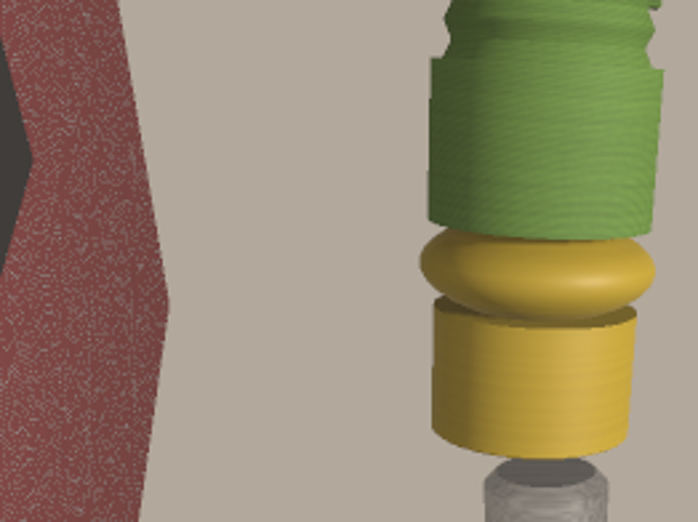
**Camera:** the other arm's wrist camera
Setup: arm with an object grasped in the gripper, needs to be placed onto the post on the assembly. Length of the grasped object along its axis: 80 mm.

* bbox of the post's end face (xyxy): [496, 454, 595, 487]
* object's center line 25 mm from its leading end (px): [537, 274]
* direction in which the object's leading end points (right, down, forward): [-0.05, 0.95, 0.31]
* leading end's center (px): [529, 427]
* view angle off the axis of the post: 70°
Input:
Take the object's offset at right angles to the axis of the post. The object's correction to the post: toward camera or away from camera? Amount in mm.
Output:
Toward camera, 4 mm.
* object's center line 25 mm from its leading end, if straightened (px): [528, 274]
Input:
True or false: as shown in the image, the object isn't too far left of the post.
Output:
False
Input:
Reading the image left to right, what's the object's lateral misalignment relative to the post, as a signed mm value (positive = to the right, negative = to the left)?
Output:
-3 mm
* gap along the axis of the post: 6 mm
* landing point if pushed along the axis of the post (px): [529, 461]
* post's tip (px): [546, 470]
